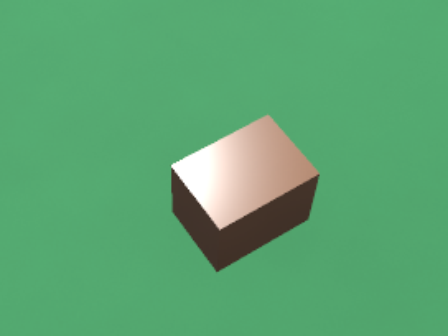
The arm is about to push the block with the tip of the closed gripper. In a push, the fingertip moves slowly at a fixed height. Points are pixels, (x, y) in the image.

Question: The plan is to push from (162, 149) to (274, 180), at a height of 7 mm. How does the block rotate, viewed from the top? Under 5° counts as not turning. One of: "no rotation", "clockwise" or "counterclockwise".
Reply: clockwise
